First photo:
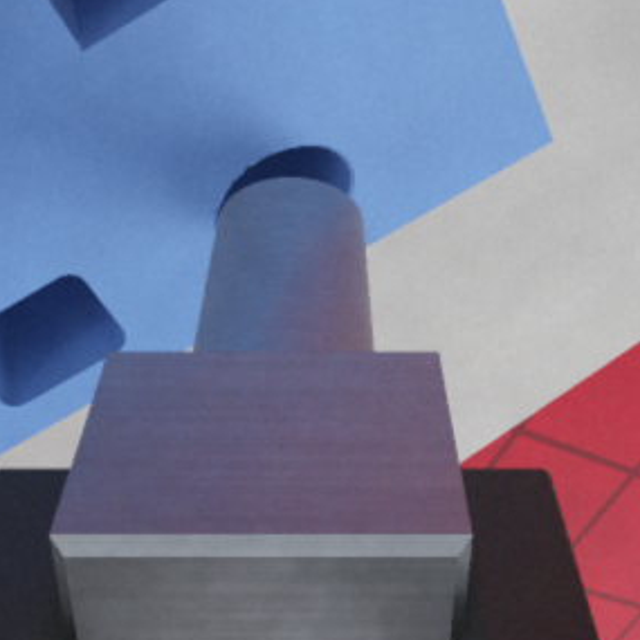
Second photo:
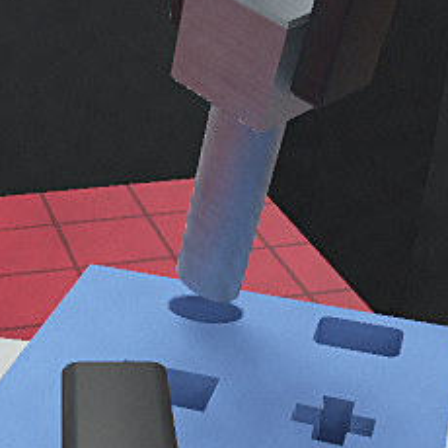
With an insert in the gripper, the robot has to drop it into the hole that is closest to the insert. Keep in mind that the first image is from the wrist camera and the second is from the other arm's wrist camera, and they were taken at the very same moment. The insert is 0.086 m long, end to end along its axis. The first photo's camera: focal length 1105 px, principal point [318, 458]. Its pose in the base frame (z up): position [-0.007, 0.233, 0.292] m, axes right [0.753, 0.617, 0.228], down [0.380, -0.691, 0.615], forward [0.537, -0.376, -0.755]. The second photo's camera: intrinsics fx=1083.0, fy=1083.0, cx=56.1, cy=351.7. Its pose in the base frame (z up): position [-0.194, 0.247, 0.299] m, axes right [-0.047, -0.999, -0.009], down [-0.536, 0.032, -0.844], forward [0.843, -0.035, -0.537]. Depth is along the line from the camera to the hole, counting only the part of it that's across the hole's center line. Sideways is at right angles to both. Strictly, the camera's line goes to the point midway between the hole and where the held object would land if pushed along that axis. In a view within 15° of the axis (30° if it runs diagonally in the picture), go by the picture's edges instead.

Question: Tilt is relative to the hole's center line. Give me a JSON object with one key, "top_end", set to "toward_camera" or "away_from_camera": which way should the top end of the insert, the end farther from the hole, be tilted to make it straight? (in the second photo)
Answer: {"top_end": "away_from_camera"}
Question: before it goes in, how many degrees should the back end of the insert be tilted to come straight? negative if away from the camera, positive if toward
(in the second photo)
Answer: -12°
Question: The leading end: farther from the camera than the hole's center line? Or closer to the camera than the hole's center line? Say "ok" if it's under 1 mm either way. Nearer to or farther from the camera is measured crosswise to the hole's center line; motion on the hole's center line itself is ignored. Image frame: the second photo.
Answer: closer
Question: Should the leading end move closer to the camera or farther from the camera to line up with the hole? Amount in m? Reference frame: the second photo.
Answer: farther, 0.002 m
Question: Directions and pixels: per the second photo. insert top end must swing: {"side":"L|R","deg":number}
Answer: {"side":"L","deg":7}
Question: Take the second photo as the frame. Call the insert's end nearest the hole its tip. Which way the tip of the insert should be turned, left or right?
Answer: It should be turned to the right.
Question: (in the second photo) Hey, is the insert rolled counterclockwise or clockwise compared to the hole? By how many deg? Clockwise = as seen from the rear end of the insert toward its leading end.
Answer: clockwise, 27 deg
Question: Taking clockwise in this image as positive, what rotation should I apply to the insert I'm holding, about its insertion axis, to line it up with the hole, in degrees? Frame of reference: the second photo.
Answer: -27°
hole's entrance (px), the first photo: [284, 202]
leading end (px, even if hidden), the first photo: [290, 222]
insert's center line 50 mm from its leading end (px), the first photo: [280, 420]
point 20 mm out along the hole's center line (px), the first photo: [316, 270]
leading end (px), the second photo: [206, 283]
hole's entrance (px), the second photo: [205, 308]
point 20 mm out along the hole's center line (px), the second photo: [210, 242]
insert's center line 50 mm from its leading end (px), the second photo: [245, 125]
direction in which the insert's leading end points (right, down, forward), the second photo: [-0.09, 0.70, 0.71]
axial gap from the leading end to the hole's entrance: 0.009 m
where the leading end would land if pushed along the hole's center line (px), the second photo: [204, 311]
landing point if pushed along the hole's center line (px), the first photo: [278, 194]
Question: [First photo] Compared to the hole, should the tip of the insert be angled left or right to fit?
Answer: Left.
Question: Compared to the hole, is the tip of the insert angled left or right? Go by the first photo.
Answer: Right.
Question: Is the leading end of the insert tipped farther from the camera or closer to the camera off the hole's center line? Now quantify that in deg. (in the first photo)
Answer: farther, 9 deg
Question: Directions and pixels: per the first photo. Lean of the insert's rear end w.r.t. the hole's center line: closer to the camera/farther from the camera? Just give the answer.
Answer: closer
